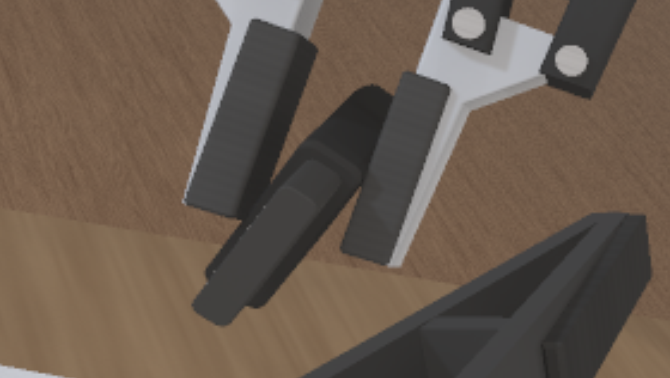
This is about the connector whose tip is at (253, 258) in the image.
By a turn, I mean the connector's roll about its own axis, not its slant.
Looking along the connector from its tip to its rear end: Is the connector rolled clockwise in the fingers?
Yes

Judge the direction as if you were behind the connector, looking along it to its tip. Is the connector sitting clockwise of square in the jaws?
No

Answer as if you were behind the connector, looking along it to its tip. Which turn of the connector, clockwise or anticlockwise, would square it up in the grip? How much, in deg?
Clockwise, 19 degrees

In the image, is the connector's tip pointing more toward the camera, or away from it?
Toward

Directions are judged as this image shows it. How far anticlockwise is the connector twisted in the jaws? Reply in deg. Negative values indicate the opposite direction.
-19
